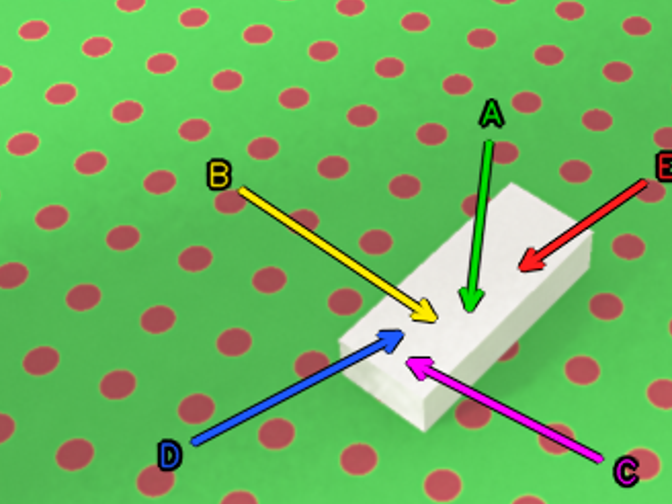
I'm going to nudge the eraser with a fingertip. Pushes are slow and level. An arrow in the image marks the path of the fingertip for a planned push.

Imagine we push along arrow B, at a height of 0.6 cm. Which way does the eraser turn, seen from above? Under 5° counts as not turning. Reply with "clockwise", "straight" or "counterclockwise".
counterclockwise
